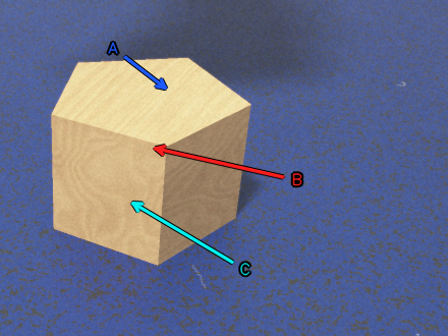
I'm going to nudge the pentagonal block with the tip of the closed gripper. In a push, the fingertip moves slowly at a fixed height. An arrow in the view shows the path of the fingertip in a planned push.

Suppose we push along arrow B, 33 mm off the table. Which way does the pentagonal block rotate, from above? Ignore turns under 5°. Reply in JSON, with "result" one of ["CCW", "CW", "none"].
{"result": "CW"}
